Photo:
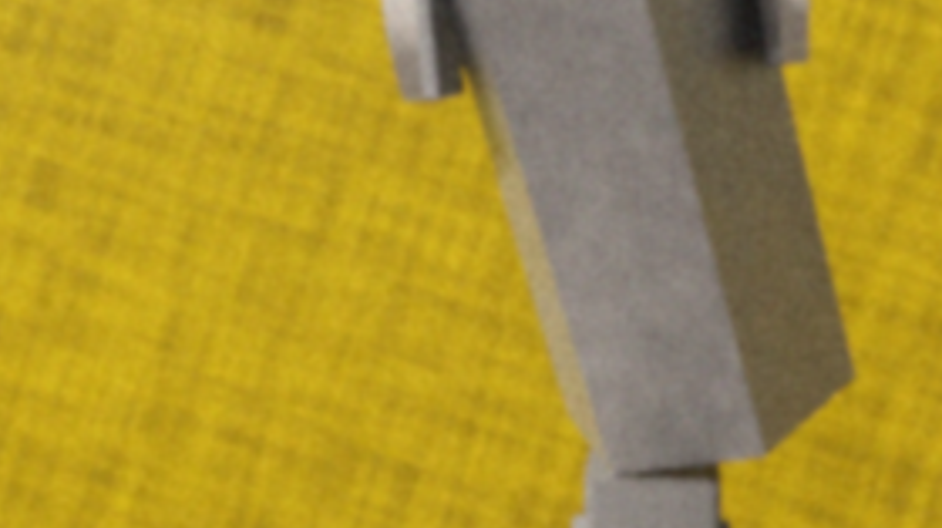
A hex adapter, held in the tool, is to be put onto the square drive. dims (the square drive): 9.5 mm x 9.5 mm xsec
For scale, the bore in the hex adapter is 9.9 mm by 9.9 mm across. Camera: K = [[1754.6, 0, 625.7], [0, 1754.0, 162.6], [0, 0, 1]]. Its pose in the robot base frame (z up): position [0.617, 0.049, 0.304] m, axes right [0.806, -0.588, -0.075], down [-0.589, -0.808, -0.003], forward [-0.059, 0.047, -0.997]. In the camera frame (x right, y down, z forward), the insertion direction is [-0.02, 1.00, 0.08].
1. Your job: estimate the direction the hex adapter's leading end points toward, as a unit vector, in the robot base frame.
[-0.35, -0.87, -0.35]

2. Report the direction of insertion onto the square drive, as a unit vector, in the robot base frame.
[-0.61, -0.79, -0.08]

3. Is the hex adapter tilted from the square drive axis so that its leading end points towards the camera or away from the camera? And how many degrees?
16 degrees away

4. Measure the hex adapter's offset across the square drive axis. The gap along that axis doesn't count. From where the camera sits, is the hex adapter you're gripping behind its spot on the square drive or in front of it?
Behind

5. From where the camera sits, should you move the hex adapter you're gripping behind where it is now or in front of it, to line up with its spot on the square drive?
In front

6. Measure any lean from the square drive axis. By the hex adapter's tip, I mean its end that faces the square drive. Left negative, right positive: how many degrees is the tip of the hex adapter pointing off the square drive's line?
15°

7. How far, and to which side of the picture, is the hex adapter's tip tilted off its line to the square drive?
15° to the right

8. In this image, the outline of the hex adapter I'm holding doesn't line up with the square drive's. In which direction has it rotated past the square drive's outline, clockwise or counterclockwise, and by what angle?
Clockwise, 12°.

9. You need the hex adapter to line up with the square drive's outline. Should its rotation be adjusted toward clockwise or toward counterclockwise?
It should be adjusted toward counterclockwise.

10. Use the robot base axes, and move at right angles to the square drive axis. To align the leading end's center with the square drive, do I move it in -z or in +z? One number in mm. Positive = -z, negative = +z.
-4

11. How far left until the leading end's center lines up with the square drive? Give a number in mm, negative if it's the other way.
4

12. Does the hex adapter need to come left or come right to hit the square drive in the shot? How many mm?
Left, 4 mm
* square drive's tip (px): (653, 464)
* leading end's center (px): (710, 399)
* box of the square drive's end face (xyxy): [584, 447, 722, 483]
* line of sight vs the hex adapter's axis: 63 degrees
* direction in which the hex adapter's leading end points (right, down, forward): [0.25, 0.91, 0.32]
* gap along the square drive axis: 4 mm
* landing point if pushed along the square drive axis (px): (709, 453)
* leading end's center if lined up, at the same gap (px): (655, 409)
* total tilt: 22 degrees
